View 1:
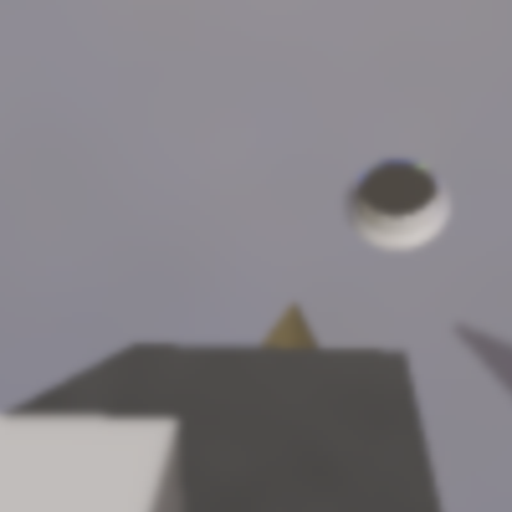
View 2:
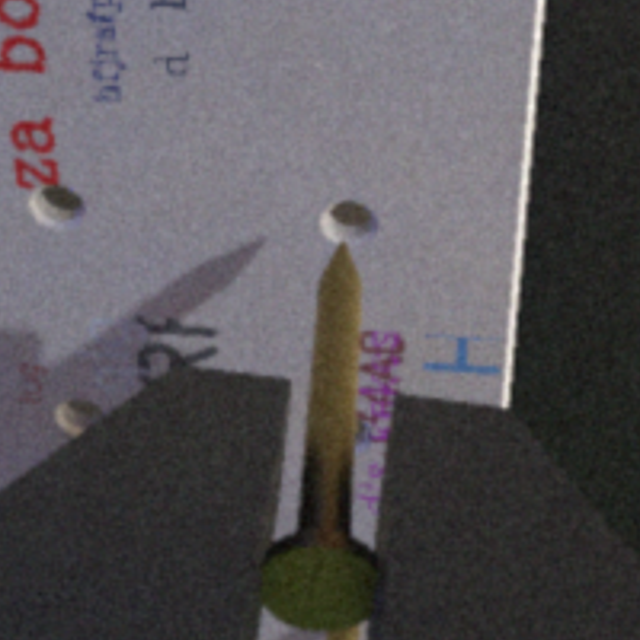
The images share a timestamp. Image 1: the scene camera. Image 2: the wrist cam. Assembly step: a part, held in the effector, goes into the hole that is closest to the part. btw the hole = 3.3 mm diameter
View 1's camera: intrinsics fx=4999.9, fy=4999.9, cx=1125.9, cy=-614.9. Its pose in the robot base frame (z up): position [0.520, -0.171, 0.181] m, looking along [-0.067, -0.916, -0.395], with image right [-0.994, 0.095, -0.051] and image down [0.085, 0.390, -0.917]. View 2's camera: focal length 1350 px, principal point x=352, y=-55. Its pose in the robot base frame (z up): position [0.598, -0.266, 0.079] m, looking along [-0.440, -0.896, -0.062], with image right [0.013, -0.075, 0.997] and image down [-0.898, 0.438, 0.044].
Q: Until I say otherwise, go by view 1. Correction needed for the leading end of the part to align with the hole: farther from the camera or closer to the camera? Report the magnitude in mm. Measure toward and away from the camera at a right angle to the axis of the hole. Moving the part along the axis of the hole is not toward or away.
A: Closer, 0.5 mm
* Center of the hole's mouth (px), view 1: x=397, y=204
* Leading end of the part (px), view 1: x=293, y=307
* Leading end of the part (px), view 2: x=343, y=242
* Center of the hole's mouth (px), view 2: x=349, y=223
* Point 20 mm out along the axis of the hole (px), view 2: x=323, y=442
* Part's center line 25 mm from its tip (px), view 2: x=321, y=568
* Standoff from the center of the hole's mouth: 6.7 mm
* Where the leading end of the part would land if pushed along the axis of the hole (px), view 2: x=350, y=180
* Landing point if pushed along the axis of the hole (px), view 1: x=298, y=214
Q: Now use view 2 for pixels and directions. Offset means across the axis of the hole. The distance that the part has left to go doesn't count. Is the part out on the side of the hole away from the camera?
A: No
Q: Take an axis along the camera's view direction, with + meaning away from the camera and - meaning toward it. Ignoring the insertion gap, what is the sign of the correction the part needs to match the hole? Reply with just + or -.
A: +
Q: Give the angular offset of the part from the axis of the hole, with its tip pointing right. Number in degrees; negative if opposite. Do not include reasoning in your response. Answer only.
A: -2.1
